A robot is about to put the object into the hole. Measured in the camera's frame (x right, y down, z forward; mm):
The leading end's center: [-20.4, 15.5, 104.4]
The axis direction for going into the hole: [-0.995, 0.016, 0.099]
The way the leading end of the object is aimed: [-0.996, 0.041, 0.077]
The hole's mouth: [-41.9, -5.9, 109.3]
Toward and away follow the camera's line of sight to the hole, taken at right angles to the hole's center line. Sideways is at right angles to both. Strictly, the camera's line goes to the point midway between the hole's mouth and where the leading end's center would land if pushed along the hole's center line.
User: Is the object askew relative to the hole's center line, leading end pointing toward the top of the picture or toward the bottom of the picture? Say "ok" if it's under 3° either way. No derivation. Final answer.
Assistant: ok

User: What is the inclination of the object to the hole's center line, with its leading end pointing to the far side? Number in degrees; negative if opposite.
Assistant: -1

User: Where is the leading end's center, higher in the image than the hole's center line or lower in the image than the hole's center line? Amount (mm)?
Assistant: 22 mm lower

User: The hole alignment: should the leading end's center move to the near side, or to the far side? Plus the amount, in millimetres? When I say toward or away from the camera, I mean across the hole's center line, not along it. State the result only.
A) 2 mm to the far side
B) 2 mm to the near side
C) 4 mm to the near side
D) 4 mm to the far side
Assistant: A
